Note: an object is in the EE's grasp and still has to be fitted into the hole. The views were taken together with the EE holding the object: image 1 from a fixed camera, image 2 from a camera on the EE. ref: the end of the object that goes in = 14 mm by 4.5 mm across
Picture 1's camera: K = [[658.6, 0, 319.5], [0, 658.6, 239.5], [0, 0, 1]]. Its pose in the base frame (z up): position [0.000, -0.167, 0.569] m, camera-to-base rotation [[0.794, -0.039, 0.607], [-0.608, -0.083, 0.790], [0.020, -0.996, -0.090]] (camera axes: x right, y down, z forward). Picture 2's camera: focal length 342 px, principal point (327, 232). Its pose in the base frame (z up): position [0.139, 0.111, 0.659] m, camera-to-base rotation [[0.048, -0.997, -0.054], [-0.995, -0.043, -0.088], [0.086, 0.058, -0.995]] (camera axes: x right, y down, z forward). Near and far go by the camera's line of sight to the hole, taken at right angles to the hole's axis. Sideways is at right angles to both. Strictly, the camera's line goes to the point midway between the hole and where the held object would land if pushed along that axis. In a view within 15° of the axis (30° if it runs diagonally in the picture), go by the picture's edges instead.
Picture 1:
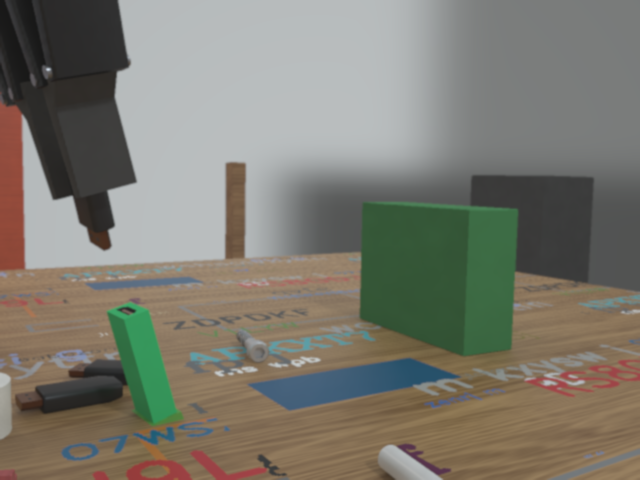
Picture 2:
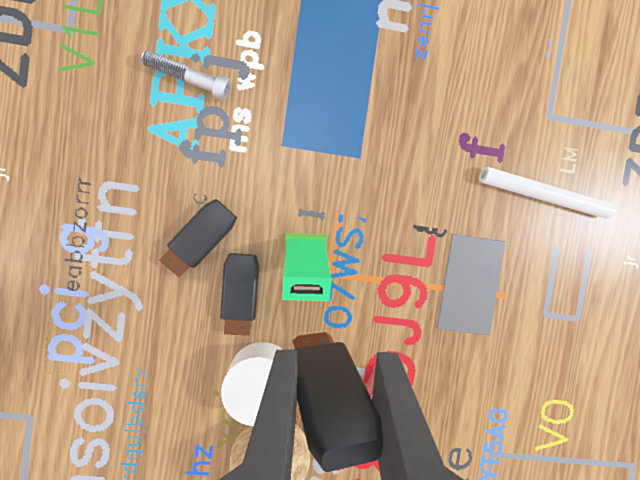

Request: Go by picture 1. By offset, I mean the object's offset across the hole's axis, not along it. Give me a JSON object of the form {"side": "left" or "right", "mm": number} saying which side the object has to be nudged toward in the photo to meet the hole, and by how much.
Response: {"side": "right", "mm": 3}
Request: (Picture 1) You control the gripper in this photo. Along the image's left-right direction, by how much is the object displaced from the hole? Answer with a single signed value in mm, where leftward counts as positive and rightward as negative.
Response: +3 mm
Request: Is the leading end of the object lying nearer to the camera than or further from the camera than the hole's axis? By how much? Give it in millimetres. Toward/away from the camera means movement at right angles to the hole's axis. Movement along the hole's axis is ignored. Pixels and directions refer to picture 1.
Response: 2 mm nearer
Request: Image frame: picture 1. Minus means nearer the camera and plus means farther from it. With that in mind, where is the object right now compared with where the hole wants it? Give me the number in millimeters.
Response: -2 mm
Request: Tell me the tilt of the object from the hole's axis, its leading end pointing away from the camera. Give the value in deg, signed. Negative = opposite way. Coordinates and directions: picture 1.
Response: +11
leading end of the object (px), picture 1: (101, 245)
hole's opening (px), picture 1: (127, 310)
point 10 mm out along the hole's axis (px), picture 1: (121, 288)
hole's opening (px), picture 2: (306, 289)
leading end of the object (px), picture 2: (311, 338)
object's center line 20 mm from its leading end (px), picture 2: (326, 379)
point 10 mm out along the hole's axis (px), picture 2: (307, 300)
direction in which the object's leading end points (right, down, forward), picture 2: [-0.26, -0.33, 0.91]
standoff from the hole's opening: 31 mm
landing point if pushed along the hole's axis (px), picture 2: (309, 295)
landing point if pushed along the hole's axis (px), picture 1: (121, 313)
